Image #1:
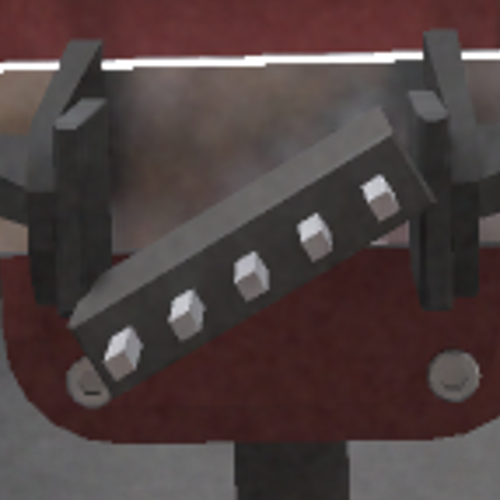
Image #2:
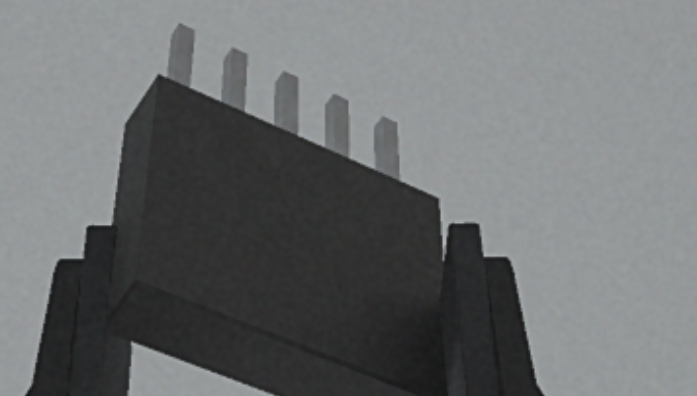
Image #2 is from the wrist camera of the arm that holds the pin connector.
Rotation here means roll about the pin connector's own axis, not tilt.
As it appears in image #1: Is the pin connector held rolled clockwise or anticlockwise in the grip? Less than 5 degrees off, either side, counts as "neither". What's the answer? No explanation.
Anticlockwise
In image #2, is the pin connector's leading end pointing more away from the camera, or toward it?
Away
